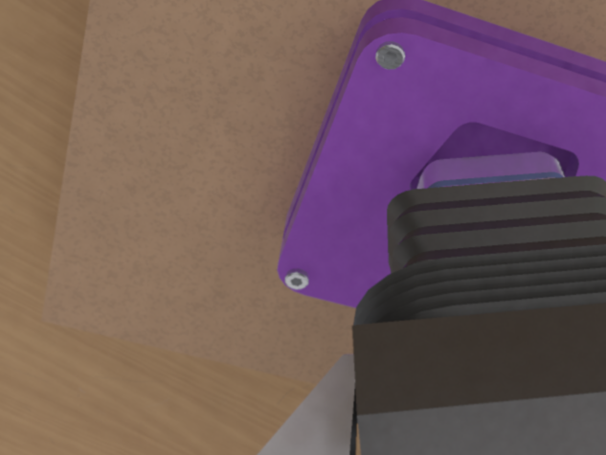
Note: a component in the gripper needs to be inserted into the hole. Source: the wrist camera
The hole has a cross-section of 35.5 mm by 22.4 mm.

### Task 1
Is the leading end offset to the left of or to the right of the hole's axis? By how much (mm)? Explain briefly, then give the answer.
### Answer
Leading end at (486, 193), hole at (502, 176)
Gap along the axis ≈ 6.4 mm
Pushed straight in, it lands at (484, 173)
Its miss has a component of 17.2 px to the left
Scale that way ≈ 4.72 px/mm
Offset = 17.2 / 4.72 = 3.6 mm
Answer: left, 3.6 mm
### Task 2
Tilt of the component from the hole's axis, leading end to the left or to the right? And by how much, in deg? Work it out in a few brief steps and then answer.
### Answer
Leading end at (486, 193)
50 mm back along its center line: (547, 421)
If it were straight, that would be at (517, 407)
The difference has a component of 27.2 px to the right
At about 6.57 px/mm, that's 27.2 / 6.57 = 4.1 mm
Its back end leans asin(4.1 / 50) = 5° that way, so its leading end points to the left
Answer: left, 5°
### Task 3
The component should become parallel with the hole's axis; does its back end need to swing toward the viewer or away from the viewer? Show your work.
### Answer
If it were straight, the component would be seen about 41° from end-on
It's seen about 47° from end-on
Its back end leans 47 - 41 = 6° away from the viewer, so its leading end points toward the viewer
Answer: toward
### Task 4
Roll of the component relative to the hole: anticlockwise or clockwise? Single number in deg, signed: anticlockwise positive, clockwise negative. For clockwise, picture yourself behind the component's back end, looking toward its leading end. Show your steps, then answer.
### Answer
Across its leading end, its midline runs from (408, 199) to (564, 186)
Matched to the hole, that would run from (413, 178) to (555, 207)
So it's rolled about 21° anticlockwise
Answer: 21
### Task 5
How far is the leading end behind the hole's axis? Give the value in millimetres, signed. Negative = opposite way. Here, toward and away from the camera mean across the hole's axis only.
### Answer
-1.5
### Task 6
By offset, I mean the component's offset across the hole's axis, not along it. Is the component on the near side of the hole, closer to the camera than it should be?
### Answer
Yes
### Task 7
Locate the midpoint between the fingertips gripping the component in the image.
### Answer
(558, 361)
